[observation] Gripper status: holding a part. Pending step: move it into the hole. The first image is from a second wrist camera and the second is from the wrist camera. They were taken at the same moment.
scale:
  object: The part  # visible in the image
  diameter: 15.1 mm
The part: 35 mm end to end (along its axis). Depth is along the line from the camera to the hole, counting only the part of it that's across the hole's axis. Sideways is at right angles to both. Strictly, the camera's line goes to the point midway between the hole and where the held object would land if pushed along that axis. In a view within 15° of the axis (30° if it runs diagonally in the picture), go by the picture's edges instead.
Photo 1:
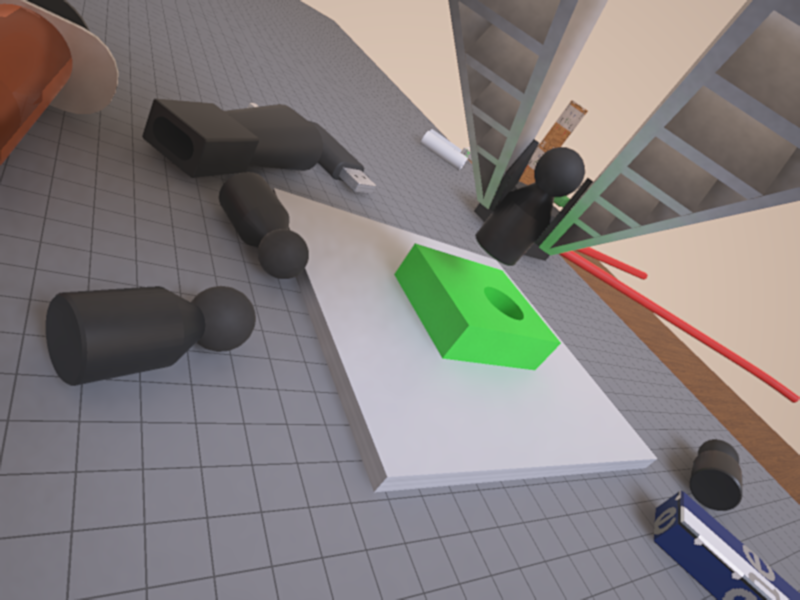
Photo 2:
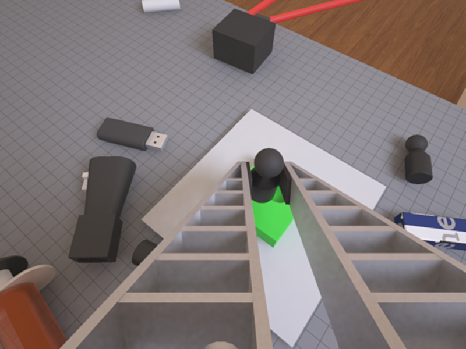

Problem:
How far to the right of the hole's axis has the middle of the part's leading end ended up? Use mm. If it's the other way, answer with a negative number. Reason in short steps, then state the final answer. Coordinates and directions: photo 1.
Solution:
Leading end at (494, 250), hole at (504, 303)
Gap along the axis ≈ 14.0 mm
Pushed straight in, it lands at (467, 284)
Its miss has a component of 39.8 px to the left
Scale that way ≈ 3.15 px/mm
Offset = 39.8 / 3.15 = 12.6 mm
Answer: -12.6
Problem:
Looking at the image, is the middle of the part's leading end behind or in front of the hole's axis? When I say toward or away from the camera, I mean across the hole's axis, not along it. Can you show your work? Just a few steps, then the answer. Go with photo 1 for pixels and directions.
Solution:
Photo 1: leading end at (494, 250), hole at (504, 303)
Photo 2: leading end at (260, 190), hole at (279, 190)
Let g be the gap along the axis, d the offset away from photo 1's camera, and s the offset to the right in photo 1
s ≈ -12.6 mm
In photo 1 it looks 10.6 mm out along the axis: 0.94 g + 0.34 d + 0.01 s = 10.6
In photo 2 it looks -3.1 mm out along the axis: 0.47 g + 0.83 d + 0.31 s = -3.1
Solving: g = 13.9 mm, d = -6.9 mm
Answer: in front
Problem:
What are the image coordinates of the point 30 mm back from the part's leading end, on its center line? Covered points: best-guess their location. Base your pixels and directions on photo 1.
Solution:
(562, 168)
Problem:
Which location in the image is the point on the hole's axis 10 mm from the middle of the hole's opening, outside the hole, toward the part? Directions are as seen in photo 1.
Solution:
(523, 280)
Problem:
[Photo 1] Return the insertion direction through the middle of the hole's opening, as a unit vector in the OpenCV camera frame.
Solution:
[-0.51, 0.73, 0.45]
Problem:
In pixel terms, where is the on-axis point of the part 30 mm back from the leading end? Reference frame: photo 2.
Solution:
(269, 161)
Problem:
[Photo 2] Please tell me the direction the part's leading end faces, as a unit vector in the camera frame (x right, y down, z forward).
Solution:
[-0.04, 0.49, 0.87]
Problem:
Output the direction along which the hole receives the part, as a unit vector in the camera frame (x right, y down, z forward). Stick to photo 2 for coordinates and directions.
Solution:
[0.00, 0.50, 0.87]
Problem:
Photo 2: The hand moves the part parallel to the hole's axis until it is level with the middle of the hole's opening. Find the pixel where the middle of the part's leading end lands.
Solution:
(258, 201)
